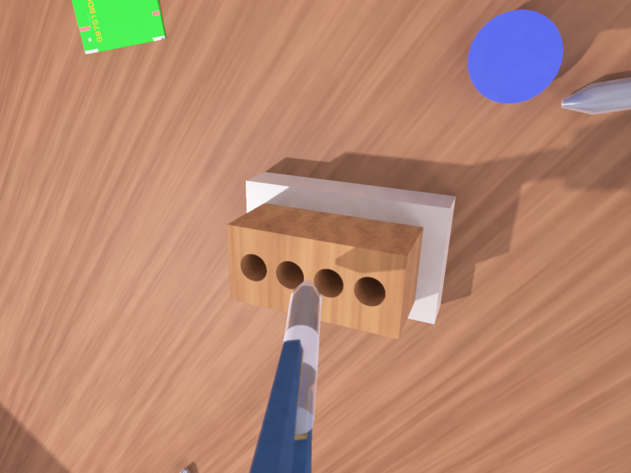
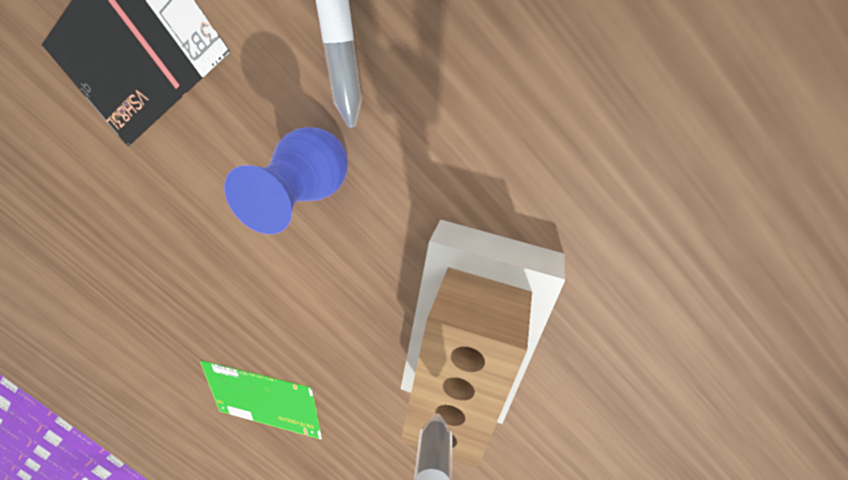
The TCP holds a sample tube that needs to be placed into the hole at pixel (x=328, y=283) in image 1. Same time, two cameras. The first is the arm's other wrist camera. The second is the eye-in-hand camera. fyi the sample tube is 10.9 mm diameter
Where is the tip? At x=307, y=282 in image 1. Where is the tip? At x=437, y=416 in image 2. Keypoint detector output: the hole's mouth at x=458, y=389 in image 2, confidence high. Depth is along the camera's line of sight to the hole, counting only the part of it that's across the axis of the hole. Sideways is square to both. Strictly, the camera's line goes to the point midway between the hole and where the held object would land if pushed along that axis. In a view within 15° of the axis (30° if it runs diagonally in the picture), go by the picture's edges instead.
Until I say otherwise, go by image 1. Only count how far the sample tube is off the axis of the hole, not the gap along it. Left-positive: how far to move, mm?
-6.1 mm
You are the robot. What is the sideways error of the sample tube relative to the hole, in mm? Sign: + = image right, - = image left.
-6.1 mm
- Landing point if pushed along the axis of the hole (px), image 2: x=444, y=391
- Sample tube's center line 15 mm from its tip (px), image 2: x=435, y=446
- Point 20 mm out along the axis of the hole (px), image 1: x=308, y=307
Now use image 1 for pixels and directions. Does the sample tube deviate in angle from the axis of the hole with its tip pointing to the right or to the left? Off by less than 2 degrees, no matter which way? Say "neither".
Left
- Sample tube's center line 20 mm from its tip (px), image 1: x=304, y=316
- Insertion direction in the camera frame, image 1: [0.38, -0.33, 0.86]
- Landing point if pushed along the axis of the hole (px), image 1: x=319, y=270
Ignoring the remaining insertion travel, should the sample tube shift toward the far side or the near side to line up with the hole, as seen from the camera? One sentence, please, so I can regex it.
It should shift toward the far side.
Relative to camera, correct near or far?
Far
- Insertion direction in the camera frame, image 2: [0.27, -0.49, 0.83]
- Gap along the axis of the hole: 11.2 mm
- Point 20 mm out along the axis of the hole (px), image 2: x=446, y=436
